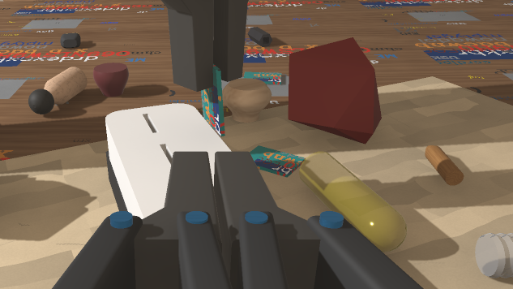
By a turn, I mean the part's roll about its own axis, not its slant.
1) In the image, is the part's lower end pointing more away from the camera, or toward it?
away
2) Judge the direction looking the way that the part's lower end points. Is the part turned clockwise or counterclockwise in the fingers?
clockwise
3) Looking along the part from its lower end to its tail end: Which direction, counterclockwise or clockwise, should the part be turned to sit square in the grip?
clockwise
